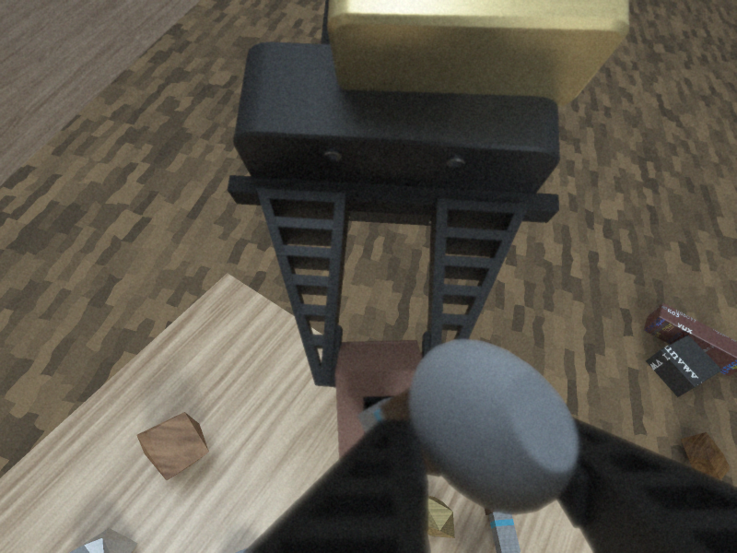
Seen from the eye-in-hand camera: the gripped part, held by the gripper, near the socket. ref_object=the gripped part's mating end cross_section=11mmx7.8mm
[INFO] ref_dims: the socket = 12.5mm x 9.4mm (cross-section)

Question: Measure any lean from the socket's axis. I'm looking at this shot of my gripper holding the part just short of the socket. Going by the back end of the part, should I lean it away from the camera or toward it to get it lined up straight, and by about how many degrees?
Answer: Away from the camera, 28.1°
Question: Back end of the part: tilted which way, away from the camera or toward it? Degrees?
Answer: Toward the camera, 28.1°
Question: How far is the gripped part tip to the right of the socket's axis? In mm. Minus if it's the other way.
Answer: -0.4
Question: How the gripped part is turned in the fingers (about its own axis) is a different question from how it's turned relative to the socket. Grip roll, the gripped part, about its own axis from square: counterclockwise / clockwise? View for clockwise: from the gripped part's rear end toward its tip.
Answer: counterclockwise
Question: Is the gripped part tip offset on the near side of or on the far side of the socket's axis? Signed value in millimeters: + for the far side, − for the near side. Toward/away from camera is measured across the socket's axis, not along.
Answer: -2.5
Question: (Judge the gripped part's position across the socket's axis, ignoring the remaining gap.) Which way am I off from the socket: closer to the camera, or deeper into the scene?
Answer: Closer to the camera.
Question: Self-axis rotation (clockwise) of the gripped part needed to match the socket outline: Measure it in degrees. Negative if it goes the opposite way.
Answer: 22.7
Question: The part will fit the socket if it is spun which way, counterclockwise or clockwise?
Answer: clockwise
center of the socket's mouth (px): (381, 418)
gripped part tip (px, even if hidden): (380, 428)
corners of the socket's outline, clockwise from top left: (363, 396), (399, 395), (400, 440), (364, 441)
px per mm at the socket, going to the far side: 3.6
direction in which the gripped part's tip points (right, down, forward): [-0.30, 0.30, 0.91]
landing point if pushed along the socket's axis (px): (379, 409)
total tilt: 33.4 deg
